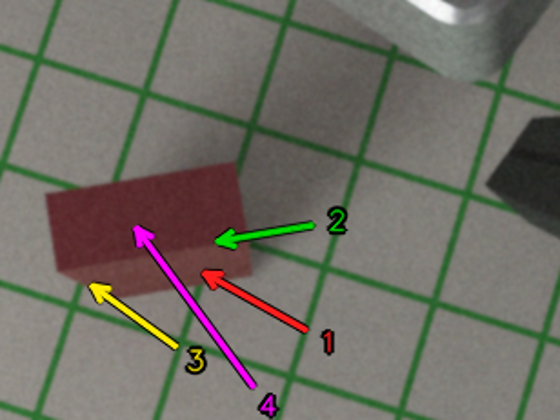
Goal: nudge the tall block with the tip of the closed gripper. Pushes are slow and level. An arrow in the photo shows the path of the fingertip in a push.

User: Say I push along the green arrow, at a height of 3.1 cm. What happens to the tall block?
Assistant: It slides along with almost no turn.
